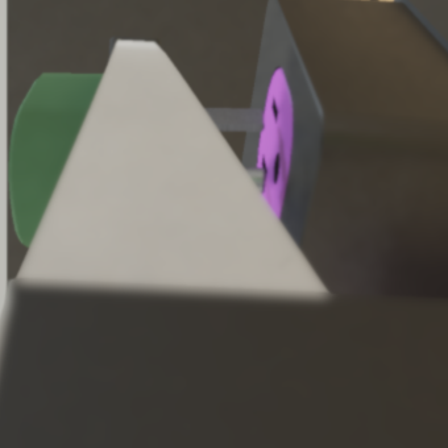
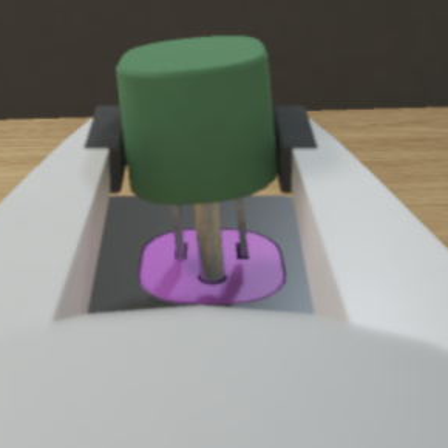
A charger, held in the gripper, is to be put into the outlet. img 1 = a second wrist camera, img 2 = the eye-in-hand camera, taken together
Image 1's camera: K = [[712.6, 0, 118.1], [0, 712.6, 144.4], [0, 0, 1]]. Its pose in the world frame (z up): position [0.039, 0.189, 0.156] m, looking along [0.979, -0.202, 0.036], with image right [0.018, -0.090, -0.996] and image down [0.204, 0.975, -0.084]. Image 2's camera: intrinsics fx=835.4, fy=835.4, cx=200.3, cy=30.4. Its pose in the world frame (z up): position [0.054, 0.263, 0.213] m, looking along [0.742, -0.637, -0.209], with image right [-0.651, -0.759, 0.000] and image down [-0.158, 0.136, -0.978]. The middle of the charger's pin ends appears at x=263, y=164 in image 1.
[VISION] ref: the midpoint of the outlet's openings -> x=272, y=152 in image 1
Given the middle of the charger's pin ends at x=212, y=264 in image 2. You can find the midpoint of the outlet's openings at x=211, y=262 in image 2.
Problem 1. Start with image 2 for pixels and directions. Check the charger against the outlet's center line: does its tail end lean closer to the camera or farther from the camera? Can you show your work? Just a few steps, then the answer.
Tip at x=212, y=264
30 mm back along its center line: x=198, y=115
If it were straight, that would be at x=213, y=117
The difference has a component of 2.9 px farther from the camera
At about 1.63 px/mm, that's 2.9 / 1.63 = 1.8 mm
Its tail end leans asin(1.8 / 30) = 3° that way, so its tip points closer to the camera
Answer: Farther
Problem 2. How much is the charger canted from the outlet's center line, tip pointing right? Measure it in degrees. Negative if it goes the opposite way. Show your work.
Tip at x=212, y=264
30 mm back along its center line: x=198, y=115
If it were straight, that would be at x=213, y=117
The difference has a component of 15.3 px left
At about 5.29 px/mm, that's 15.3 / 5.29 = 2.9 mm
Its tail end leans asin(2.9 / 30) = 6° that way, so its tip points right
Answer: 6
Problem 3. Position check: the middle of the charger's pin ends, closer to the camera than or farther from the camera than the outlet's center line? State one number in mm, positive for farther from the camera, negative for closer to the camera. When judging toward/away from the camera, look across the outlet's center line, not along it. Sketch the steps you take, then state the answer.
Image 2: tip at x=212, y=264, outlet at x=211, y=262
Image 1: tip at x=263, y=164, outlet at x=272, y=152
Let g be the gap along the axis, d the offset away from image 2's camera, and s the offset to the right in image 2
s ≈ 0.2 mm
In image 2 it looks -0.3 mm out along the axis: 0.89 g + 0.46 d = -0.3
In image 1 it looks 2.3 mm across the axis (down is positive): -0.49 d - 0.87 s = 2.3
Solving: g = 2.3 mm, d = -5.0 mm
Answer: -5.0
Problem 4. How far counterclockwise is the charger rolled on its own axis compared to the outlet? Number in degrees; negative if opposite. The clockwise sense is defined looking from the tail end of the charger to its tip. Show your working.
Across its tip, its midline runs from x=176, y=267 to x=248, y=261
Matched to the outlet, that would run from x=176, y=267 to x=248, y=261
So it's rolled about 0°
Answer: 0
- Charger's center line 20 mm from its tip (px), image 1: x=152, y=160
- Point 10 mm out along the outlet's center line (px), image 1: x=218, y=147
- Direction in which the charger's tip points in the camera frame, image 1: [0.99, 0.03, -0.13]
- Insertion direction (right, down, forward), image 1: [1.00, 0.08, -0.04]
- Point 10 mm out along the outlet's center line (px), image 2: x=212, y=216
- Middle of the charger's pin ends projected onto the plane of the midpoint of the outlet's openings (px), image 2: x=212, y=275
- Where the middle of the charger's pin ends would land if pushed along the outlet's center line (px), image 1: x=276, y=165
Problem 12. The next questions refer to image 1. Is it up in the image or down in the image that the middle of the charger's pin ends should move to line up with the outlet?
Up
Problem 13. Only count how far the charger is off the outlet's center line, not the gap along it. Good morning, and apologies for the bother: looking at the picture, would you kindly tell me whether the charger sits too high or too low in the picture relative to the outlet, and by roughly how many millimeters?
Too low, by 2.4 mm
